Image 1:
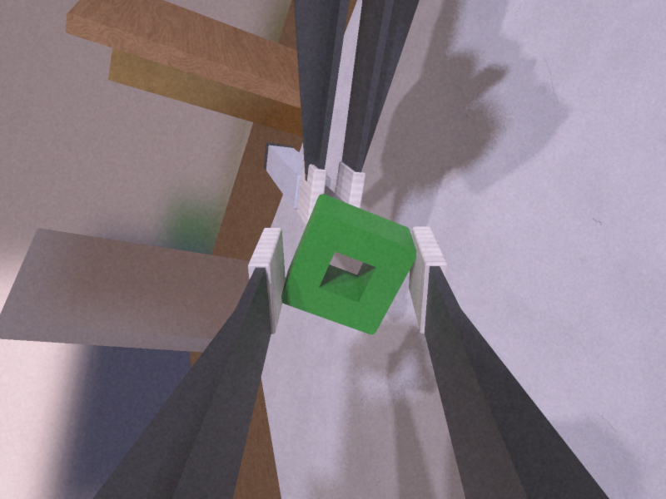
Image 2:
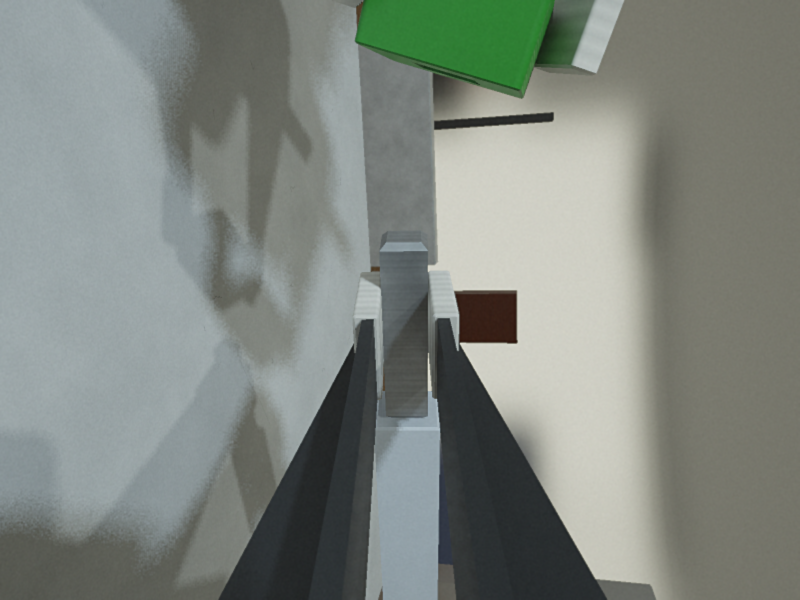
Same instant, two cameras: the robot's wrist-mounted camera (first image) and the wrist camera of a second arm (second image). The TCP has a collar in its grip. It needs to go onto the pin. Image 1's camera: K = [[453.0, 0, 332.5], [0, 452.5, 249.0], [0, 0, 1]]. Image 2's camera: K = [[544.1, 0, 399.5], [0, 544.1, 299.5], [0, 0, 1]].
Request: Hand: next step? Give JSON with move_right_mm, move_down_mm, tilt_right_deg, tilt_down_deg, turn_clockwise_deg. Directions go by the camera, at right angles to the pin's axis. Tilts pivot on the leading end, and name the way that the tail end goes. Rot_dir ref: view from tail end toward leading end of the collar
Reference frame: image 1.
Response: {"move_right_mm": 8.4, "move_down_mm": 2.8, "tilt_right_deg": 17, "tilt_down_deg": -3, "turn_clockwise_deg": -13}

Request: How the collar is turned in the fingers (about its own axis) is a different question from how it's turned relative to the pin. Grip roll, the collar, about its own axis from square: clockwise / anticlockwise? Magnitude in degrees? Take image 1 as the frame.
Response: 23.2° clockwise
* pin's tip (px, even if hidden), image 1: [341, 224]
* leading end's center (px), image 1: [346, 252]
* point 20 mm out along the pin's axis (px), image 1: [359, 243]
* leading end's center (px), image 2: [447, 73]
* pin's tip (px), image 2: [404, 236]
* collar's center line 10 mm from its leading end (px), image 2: [464, 16]
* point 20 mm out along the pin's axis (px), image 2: [402, 141]
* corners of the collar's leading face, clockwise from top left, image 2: [351, 41], [520, 91], [523, 99], [393, 60]
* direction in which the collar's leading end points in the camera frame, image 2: [-0.27, 0.90, 0.35]
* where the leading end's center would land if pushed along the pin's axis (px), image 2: [444, 238]
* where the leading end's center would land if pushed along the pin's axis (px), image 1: [320, 219]

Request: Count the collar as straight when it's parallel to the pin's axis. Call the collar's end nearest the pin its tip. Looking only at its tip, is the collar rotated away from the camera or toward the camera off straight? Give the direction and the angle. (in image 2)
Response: Toward the camera, 5.7°

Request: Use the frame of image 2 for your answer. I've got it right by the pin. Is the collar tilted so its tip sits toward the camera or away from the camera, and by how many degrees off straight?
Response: Tip toward the camera, 5.7°
